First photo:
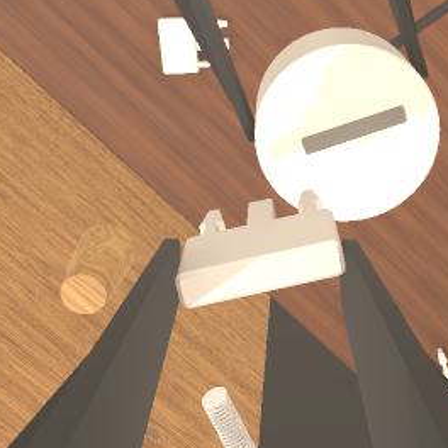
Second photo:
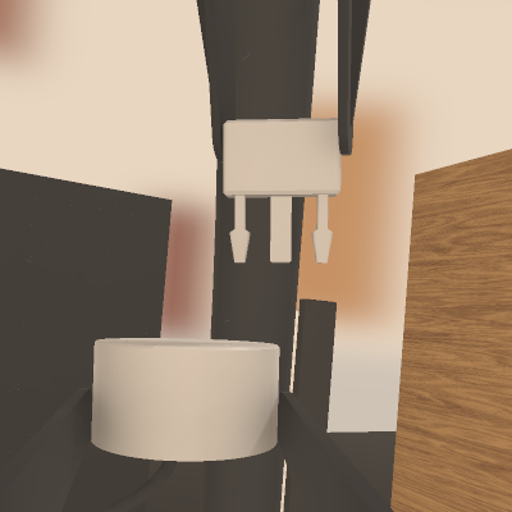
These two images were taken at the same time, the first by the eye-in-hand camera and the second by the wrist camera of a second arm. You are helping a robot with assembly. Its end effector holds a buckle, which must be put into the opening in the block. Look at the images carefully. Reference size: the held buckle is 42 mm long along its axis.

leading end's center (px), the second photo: (280,262)

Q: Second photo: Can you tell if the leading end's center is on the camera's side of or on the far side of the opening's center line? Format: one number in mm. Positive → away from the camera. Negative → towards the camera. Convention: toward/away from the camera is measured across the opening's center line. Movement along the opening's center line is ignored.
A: 5.4

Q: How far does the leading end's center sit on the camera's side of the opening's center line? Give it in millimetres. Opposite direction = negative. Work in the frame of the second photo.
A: -5.4

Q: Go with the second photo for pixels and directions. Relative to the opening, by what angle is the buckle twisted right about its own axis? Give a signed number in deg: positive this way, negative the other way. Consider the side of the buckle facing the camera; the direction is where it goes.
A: -7

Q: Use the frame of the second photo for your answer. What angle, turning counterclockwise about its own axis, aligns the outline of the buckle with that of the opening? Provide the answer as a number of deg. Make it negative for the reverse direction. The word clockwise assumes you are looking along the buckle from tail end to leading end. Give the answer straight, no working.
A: 7
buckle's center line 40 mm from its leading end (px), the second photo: (281,127)
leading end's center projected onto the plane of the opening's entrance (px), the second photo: (278,344)

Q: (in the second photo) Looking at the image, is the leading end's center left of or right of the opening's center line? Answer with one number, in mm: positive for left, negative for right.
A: -29.0

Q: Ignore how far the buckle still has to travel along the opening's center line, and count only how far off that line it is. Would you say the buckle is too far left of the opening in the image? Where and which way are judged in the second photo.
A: No
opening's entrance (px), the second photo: (180,342)

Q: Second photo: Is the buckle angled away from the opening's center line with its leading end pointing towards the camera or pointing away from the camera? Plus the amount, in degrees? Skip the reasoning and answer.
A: away, 4°

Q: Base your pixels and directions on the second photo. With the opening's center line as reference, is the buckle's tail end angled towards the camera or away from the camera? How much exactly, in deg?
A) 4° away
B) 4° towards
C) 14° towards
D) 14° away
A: B
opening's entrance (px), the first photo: (354,130)
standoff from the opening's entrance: 24.5 mm
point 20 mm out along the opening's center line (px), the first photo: (363,153)
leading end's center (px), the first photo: (262,208)
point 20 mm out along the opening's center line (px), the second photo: (182,273)
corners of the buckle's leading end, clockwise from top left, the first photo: (207,211), (312,188), (316,206), (212,229)

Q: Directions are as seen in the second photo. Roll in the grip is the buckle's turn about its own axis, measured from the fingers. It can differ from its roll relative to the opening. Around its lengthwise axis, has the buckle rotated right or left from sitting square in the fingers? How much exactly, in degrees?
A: right, 13°
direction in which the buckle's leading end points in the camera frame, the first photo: [-0.07, -0.22, 0.97]
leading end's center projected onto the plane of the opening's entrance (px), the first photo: (262,174)
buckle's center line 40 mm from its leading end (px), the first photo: (261,272)
